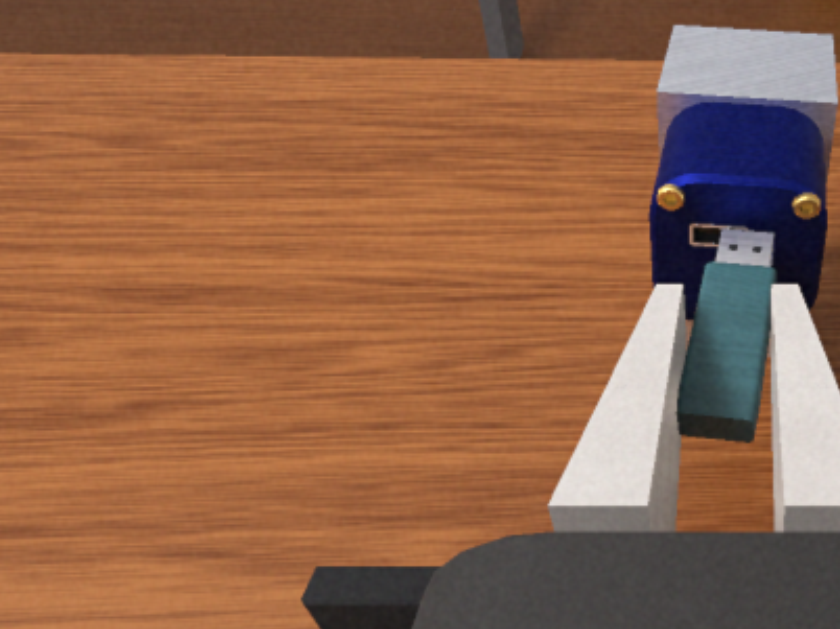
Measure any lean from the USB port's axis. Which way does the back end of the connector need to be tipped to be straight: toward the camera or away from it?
The back end needs to be tipped toward the camera.

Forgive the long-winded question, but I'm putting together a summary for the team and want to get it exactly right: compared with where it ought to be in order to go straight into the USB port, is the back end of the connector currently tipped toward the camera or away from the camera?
Away

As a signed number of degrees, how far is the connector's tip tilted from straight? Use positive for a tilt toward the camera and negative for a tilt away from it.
+7°

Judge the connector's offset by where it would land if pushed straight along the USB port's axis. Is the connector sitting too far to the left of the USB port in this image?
No

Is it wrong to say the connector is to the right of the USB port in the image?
No

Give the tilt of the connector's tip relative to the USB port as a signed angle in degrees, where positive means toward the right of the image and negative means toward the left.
+4°

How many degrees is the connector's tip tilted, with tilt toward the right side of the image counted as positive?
4°

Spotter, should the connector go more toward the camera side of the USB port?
No

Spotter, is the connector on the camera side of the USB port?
Yes

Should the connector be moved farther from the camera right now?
Yes
